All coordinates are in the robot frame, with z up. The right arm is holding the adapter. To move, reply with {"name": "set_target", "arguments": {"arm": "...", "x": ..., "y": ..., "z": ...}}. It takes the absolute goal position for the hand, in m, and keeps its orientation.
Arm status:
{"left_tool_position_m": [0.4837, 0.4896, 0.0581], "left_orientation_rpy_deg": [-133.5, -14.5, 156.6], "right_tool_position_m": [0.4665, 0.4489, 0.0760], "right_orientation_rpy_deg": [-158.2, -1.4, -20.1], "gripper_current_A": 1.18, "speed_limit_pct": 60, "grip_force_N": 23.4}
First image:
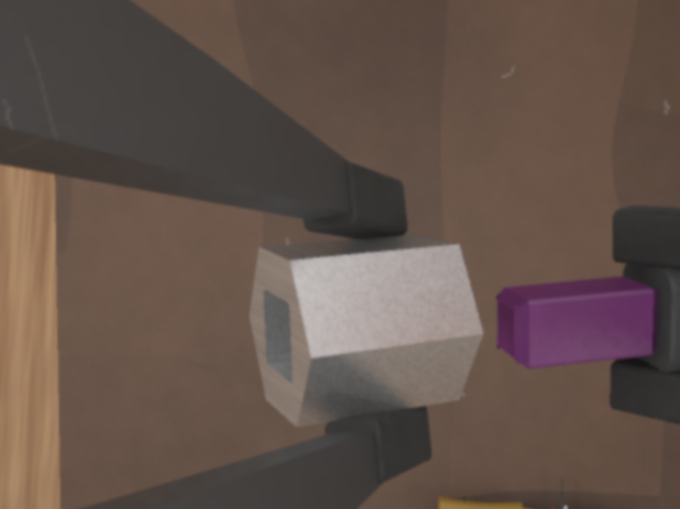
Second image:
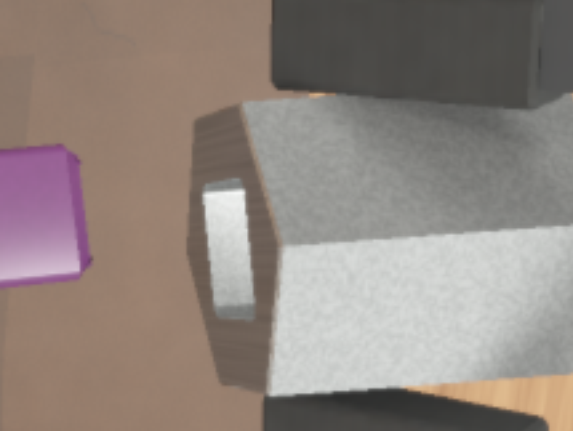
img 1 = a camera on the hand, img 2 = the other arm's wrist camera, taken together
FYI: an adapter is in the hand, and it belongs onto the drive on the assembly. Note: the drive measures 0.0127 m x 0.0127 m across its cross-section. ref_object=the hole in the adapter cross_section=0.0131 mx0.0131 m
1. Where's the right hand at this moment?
[0.4665, 0.4489, 0.0760]
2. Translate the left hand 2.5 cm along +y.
{"name": "set_target", "arguments": {"arm": "left", "x": 0.4837, "y": 0.5146, "z": 0.0581}}
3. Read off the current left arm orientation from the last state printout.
[-133.5, -14.5, 156.6]
